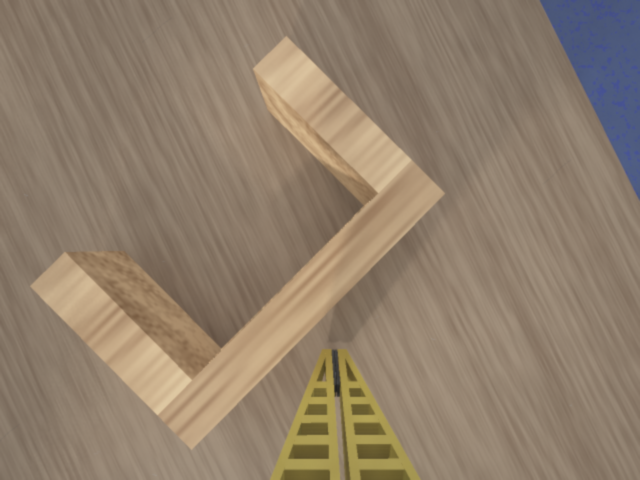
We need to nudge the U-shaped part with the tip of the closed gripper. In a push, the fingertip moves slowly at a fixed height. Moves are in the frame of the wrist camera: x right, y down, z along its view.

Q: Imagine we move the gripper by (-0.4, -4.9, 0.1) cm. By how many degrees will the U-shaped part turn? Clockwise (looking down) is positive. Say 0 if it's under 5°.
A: -10
